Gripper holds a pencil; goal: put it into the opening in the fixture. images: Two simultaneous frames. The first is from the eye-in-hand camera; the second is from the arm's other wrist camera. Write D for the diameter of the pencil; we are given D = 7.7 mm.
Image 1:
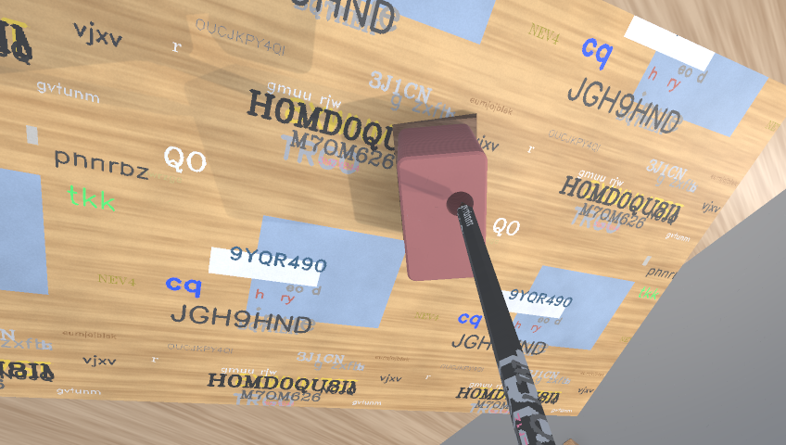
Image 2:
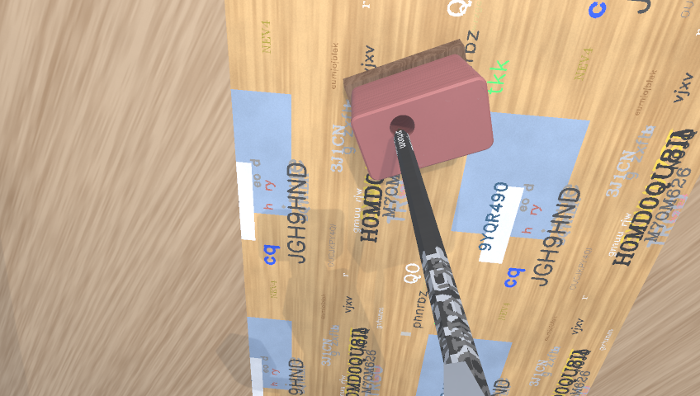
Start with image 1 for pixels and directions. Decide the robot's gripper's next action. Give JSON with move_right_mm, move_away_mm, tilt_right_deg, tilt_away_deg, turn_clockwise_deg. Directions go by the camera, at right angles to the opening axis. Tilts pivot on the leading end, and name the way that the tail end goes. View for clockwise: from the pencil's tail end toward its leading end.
{"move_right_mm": -1.2, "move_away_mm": 1.7, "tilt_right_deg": 0, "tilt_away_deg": 0, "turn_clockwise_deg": 0}
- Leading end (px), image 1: (462, 202)
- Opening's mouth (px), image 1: (459, 204)
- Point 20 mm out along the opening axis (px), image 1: (465, 224)
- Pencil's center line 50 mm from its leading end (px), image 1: (481, 264)
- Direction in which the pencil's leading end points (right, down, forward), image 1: [0.00, -0.48, 0.88]
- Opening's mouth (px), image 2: (402, 126)
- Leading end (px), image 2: (398, 128)
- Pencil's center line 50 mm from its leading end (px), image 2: (412, 180)
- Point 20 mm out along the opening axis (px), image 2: (407, 144)
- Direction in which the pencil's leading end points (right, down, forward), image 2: [-0.02, -0.57, 0.82]
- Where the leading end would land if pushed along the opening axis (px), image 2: (398, 126)
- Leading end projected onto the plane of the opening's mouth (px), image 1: (461, 200)
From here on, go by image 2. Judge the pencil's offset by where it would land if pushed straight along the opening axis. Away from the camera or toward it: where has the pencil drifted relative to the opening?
Toward it
